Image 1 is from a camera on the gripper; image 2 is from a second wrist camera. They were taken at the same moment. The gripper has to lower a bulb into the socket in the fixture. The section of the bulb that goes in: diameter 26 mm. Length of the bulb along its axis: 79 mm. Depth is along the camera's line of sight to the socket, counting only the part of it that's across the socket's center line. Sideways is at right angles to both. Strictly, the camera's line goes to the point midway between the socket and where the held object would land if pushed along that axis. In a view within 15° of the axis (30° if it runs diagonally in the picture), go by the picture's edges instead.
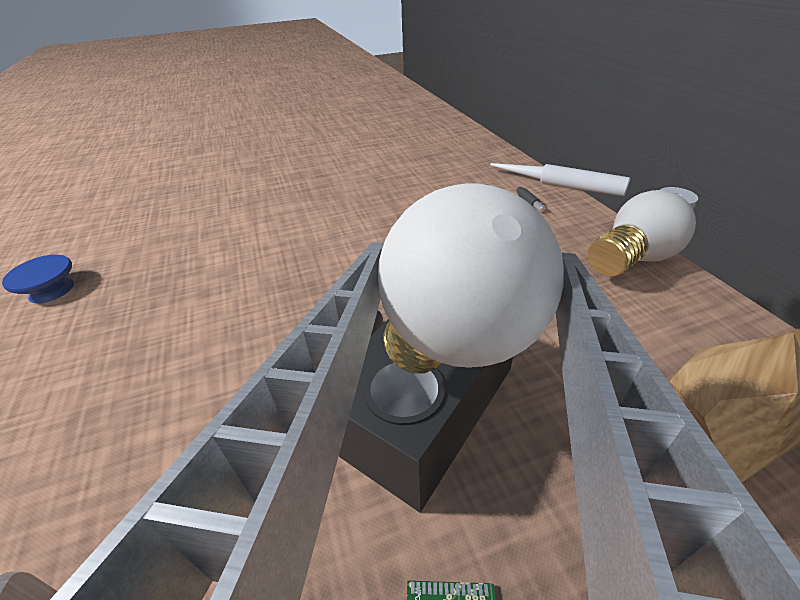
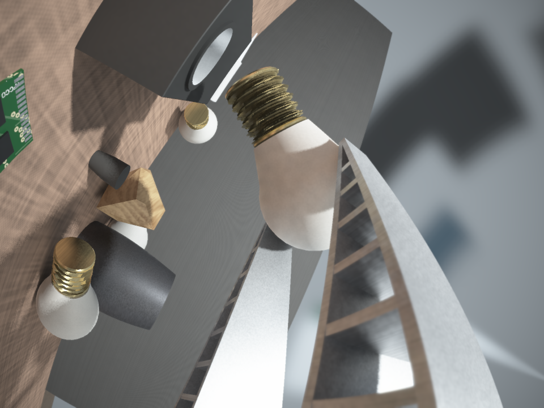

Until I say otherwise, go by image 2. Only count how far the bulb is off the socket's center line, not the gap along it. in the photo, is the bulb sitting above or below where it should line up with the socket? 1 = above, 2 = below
2

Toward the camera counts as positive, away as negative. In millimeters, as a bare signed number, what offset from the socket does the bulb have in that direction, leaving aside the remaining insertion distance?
-9

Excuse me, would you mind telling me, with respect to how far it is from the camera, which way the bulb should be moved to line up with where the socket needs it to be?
Nearer the camera

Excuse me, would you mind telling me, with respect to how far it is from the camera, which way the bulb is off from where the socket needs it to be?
Too far from the camera

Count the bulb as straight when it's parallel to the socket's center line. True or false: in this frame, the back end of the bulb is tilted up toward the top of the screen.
False
